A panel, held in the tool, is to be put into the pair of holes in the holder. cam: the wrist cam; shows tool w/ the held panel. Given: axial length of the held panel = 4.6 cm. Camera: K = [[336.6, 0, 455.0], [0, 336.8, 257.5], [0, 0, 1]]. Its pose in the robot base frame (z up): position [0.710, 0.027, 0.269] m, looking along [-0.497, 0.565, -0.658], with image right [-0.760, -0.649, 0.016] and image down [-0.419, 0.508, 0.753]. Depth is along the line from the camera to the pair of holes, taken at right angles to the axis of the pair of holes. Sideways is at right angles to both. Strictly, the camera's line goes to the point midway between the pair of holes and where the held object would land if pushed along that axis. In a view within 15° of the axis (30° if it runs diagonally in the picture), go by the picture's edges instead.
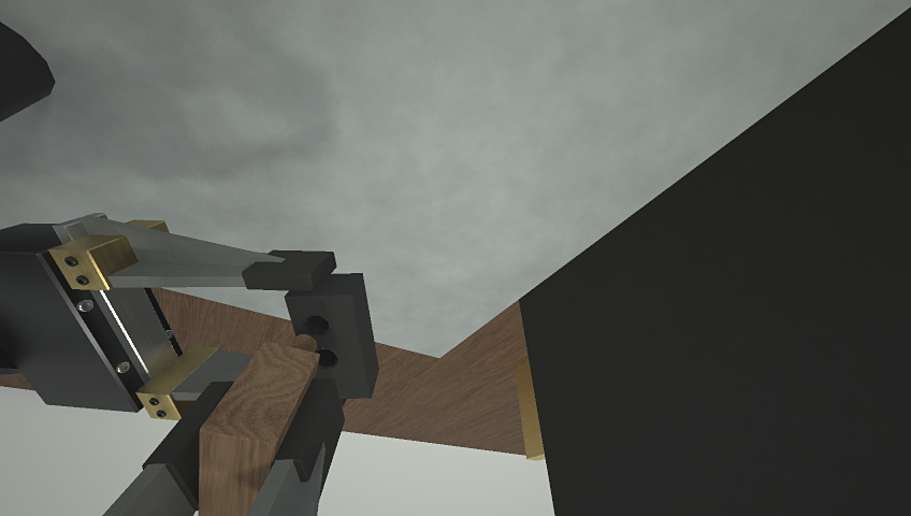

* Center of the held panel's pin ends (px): (303, 358)
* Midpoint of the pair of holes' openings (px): (321, 343)
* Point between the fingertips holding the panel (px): (280, 401)
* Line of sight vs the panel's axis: 47°
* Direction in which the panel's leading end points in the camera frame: [-0.02, -0.44, 0.90]
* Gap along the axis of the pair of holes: 5.6 mm
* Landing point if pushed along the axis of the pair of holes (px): (308, 348)
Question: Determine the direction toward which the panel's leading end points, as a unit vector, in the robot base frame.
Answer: [-0.25, 0.29, -0.92]
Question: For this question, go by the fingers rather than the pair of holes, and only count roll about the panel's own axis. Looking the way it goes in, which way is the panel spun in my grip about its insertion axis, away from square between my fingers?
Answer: Clockwise
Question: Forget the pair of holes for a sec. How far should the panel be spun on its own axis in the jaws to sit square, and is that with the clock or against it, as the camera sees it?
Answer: 21 degrees against the clock
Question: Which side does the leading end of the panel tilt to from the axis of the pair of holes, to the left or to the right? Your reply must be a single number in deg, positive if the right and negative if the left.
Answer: -1
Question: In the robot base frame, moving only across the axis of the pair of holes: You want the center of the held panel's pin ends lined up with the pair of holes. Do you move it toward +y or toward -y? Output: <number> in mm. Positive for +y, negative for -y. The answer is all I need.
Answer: -5.3
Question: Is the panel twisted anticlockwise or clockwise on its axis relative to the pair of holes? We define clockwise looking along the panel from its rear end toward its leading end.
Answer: Clockwise
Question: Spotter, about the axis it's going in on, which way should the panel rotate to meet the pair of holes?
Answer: Counterclockwise
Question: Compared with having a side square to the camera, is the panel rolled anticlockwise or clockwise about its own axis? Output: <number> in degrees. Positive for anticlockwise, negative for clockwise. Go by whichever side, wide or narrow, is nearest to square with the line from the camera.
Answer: +13
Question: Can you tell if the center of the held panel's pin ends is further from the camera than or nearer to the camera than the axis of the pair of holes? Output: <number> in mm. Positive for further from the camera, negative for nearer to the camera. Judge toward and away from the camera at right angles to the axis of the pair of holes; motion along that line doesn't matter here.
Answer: +5.0
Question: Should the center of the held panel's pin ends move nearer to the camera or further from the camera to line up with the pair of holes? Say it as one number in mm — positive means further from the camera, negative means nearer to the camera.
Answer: -5.0
